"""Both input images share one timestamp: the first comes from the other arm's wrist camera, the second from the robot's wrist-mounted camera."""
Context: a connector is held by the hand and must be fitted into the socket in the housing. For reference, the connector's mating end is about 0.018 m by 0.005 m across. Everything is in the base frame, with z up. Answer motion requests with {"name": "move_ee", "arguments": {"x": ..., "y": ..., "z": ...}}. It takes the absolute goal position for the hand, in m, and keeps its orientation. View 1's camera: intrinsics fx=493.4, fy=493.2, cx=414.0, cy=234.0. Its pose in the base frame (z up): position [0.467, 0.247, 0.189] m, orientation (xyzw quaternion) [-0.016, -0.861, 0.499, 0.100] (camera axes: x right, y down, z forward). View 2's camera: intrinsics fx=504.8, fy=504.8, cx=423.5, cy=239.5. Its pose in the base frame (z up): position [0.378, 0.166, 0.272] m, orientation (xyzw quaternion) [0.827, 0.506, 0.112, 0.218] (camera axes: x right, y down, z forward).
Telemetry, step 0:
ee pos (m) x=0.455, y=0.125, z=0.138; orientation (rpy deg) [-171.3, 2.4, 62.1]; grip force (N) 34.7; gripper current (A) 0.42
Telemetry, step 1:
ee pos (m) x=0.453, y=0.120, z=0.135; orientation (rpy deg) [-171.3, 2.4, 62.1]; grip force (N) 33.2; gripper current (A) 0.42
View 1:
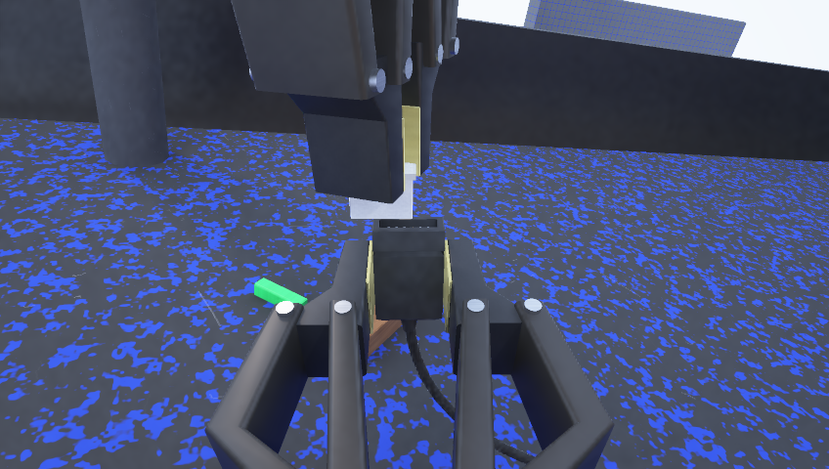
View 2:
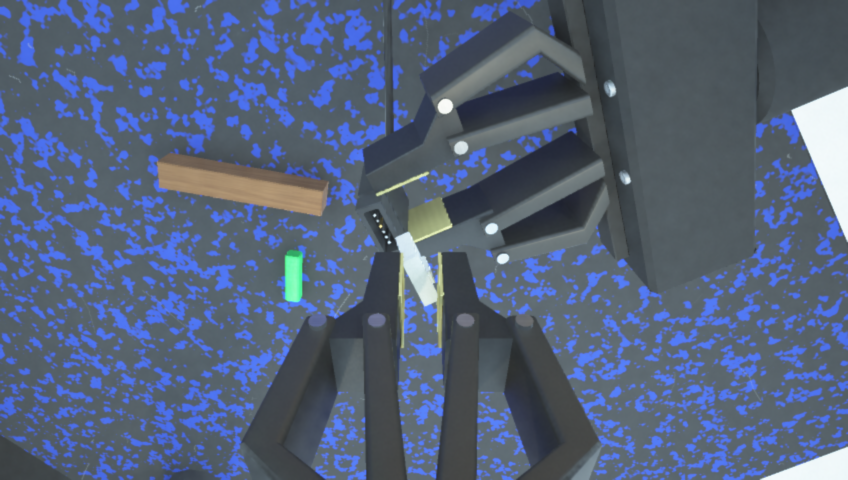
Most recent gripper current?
0.42 A
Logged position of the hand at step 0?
x=0.455, y=0.125, z=0.138
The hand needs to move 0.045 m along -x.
{"name": "move_ee", "arguments": {"x": 0.408, "y": 0.120, "z": 0.135}}
